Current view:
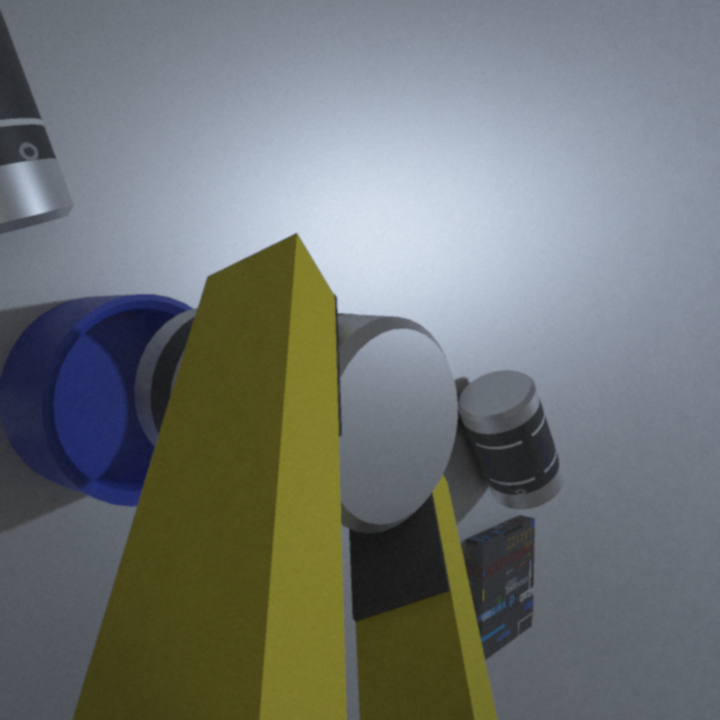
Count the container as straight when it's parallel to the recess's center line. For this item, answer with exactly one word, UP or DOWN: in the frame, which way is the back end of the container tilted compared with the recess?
DOWN
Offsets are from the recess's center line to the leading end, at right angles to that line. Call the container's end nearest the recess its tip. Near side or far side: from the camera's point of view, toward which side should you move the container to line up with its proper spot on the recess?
Near side
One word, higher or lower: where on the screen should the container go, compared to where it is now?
lower
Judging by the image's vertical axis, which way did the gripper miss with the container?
Up
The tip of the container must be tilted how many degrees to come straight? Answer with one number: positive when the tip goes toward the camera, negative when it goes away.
+2°
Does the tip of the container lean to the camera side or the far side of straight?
It leans to the far side, by 2°.
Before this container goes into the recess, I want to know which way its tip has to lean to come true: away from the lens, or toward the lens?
Toward the lens
